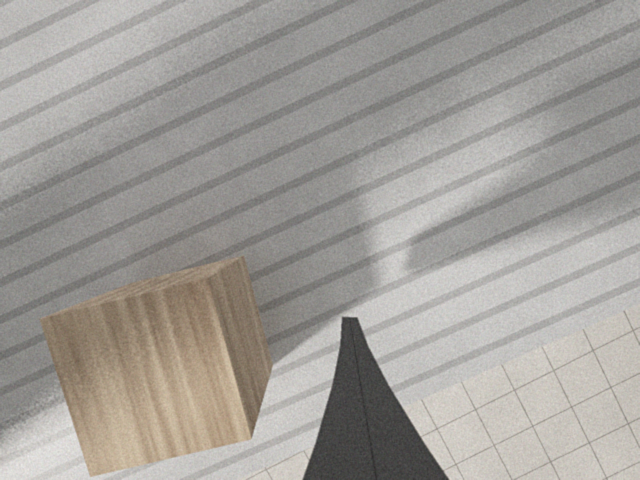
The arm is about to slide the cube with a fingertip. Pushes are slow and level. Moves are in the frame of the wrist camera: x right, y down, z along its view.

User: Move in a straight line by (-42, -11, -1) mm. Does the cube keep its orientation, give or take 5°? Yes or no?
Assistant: No
